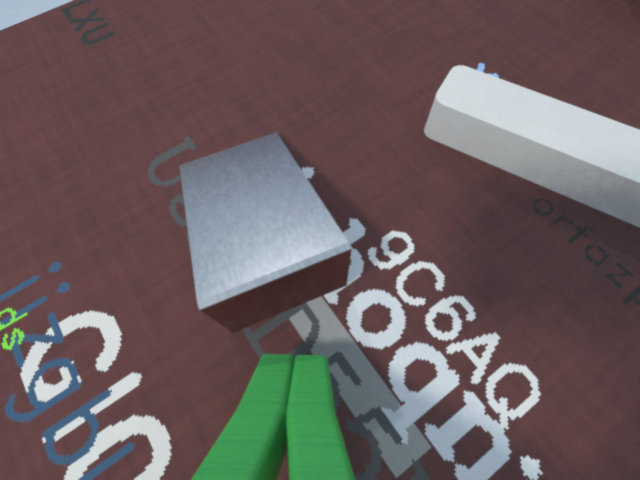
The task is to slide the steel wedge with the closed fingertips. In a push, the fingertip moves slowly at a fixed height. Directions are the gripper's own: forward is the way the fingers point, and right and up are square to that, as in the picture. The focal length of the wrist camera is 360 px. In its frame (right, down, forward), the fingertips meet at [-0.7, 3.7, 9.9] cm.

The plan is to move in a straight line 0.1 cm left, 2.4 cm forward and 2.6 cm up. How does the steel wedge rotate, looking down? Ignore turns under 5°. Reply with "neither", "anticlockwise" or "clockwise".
anticlockwise

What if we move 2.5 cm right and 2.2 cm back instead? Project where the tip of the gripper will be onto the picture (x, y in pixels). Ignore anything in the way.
[401, 447]

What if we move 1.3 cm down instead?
[295, 413]

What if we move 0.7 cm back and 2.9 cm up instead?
[289, 289]
